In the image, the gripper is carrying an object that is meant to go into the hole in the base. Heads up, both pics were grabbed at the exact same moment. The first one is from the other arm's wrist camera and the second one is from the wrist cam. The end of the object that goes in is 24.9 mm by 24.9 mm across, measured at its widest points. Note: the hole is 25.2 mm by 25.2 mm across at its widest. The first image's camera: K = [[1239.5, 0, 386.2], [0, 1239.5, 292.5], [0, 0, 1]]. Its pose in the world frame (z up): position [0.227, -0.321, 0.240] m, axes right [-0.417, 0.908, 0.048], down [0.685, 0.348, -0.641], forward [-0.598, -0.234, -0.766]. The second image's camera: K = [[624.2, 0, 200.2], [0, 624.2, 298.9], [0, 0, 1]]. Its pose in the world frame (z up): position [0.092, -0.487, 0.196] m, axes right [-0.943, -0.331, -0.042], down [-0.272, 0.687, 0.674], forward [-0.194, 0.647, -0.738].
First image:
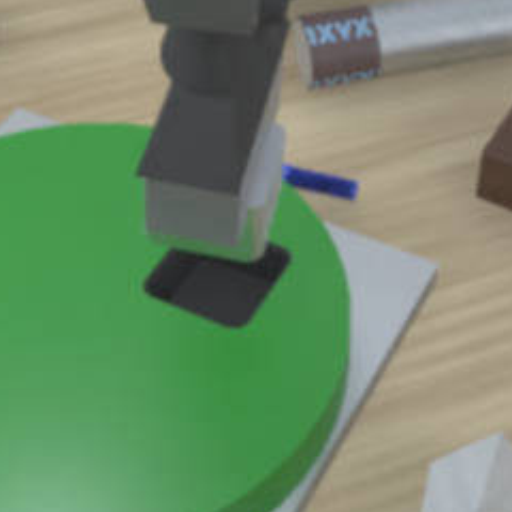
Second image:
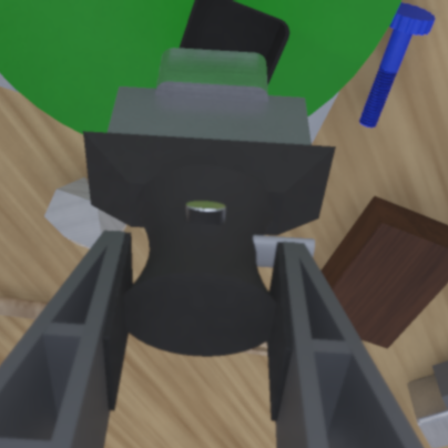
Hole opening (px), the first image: [218, 271]
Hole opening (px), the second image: [228, 54]
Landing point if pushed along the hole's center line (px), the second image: [214, 59]
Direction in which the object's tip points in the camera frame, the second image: [0.04, -0.73, 0.68]
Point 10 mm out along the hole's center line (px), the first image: [215, 242]
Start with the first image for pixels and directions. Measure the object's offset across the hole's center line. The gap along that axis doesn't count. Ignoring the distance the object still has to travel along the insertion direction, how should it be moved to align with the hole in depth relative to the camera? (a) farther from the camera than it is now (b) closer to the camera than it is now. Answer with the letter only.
a
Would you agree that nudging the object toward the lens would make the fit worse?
Yes
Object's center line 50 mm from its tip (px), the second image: [204, 227]
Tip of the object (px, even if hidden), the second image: [211, 96]
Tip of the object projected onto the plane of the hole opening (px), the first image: [220, 285]
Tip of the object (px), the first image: [214, 212]
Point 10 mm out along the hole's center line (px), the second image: [228, 69]
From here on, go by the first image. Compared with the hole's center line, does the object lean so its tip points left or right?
Left
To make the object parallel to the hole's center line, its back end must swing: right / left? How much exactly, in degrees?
Left, 5 degrees
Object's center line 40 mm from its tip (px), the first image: [219, 67]
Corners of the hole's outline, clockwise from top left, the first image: [198, 217], [292, 253], [240, 329], [141, 289]
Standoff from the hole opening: 24 mm
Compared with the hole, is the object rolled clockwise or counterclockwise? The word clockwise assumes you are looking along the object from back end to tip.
Counterclockwise
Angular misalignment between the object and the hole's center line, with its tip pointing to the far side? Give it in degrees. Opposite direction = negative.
1
